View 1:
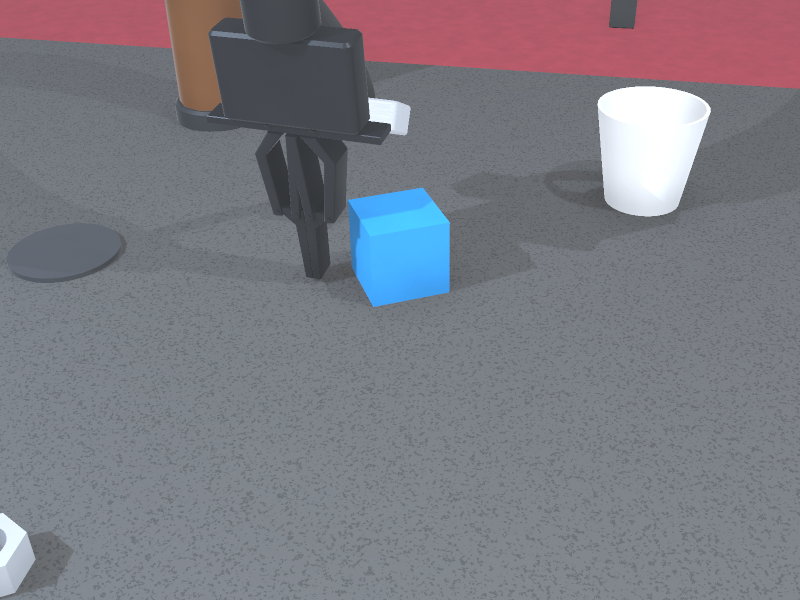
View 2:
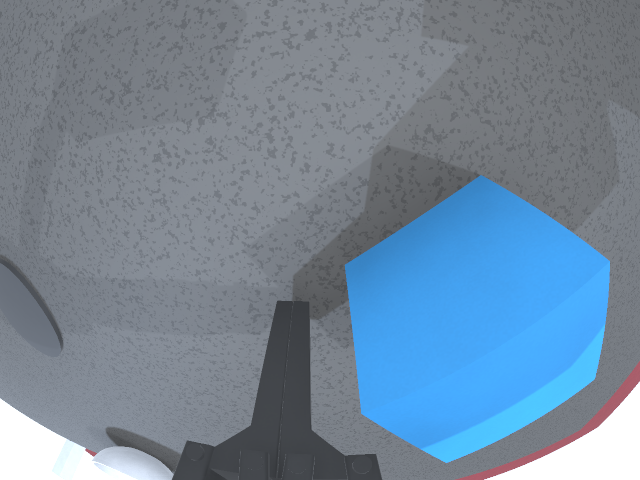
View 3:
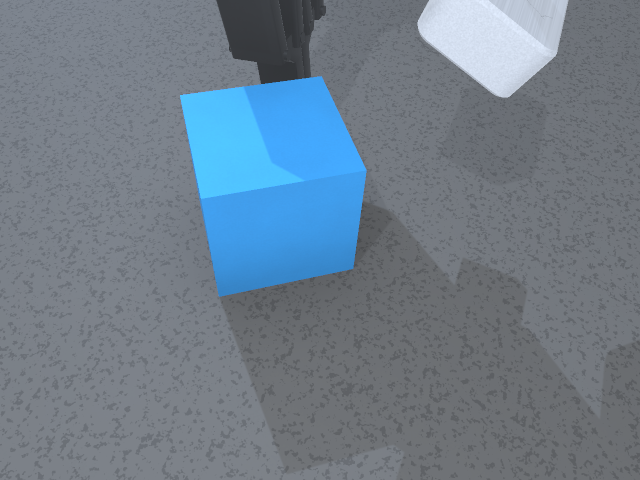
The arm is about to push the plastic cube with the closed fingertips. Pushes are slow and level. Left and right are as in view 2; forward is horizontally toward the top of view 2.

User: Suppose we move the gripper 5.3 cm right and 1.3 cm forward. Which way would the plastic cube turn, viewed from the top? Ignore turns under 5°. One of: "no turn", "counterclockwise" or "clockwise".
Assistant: no turn
